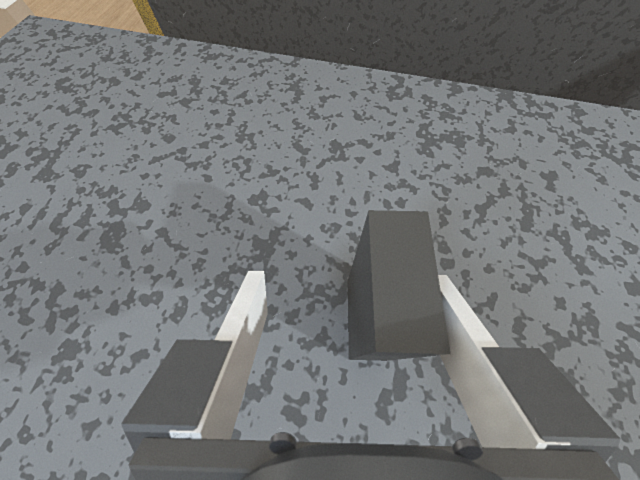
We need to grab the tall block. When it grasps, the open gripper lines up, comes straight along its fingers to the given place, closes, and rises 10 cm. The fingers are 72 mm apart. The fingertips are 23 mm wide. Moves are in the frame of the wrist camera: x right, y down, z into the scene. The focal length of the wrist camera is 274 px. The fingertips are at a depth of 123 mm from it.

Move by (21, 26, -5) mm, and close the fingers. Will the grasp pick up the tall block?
Yes.

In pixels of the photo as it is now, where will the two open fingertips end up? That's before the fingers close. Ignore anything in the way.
(311, 355) and (479, 359)

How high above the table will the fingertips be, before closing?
74 mm

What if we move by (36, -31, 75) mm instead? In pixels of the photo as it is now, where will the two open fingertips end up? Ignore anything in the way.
(335, 230) and (435, 231)

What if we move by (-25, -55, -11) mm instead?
(200, 164) and (376, 167)
